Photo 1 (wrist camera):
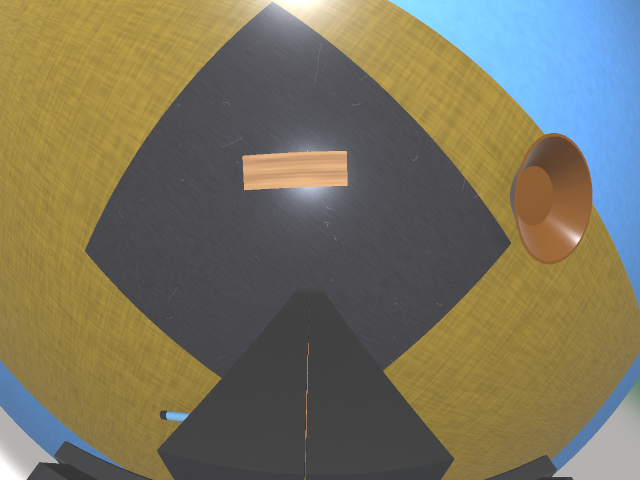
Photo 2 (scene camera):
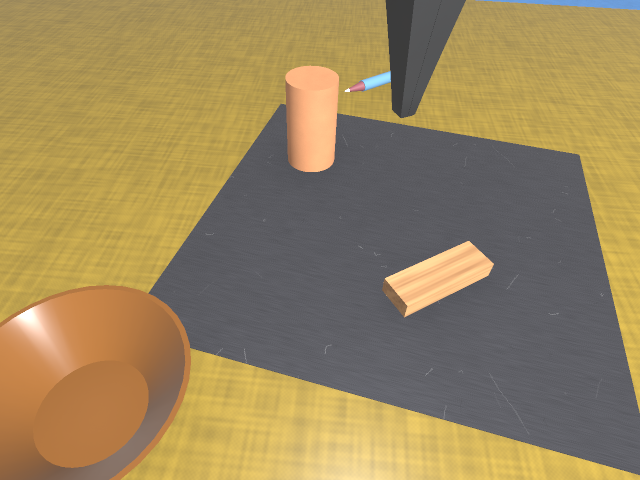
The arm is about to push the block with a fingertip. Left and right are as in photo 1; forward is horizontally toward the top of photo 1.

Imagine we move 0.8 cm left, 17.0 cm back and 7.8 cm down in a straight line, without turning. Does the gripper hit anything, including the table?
Yes.
